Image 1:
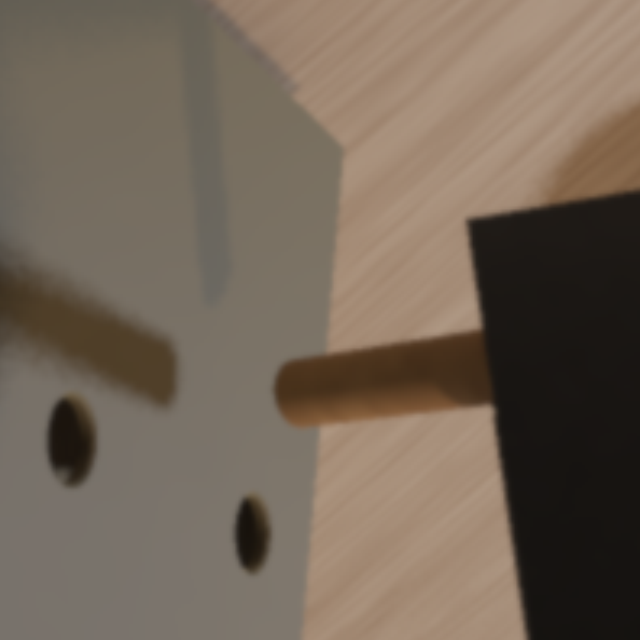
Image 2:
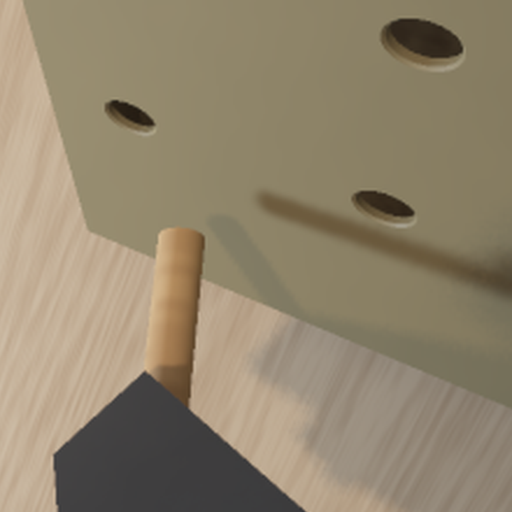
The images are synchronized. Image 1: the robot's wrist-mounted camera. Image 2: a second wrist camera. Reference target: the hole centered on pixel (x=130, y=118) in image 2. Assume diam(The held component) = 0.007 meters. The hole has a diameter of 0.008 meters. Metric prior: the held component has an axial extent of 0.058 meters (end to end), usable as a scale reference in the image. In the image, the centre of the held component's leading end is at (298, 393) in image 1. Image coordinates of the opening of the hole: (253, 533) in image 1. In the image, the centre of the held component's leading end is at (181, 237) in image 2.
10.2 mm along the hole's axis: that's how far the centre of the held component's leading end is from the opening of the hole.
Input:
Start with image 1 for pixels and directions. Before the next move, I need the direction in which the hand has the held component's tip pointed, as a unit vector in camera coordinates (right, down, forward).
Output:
[-0.61, 0.26, 0.75]
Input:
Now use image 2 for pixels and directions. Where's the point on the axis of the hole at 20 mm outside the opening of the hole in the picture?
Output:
(66, 224)
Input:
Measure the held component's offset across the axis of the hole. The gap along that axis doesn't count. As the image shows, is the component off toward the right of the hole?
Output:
Yes
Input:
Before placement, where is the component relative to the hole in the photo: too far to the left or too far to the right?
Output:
It's too far to the right.
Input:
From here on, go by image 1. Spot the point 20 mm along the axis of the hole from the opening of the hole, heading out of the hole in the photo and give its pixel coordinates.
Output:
(427, 539)
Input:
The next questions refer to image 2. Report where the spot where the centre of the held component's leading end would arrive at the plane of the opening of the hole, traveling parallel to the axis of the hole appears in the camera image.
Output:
(212, 184)
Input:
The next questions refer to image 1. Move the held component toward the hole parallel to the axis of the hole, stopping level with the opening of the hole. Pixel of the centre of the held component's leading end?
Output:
(210, 394)
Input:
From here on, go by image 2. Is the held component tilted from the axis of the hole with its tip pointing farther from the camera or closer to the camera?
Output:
farther
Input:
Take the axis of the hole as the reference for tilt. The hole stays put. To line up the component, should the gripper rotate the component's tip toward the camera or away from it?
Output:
Rotate the tip 8° toward the camera.
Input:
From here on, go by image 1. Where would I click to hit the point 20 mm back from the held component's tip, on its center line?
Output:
(444, 372)
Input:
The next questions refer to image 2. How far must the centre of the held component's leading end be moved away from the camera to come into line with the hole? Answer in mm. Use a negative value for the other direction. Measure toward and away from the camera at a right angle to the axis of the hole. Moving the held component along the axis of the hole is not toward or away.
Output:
-7.2
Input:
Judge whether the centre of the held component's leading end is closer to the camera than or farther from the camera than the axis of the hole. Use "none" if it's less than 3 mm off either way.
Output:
farther
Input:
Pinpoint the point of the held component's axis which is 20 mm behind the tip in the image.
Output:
(169, 357)
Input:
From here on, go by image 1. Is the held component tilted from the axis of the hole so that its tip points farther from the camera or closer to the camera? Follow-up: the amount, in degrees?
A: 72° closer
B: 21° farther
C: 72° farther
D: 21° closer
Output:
B
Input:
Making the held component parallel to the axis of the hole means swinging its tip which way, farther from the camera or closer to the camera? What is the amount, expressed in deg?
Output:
closer, 21°
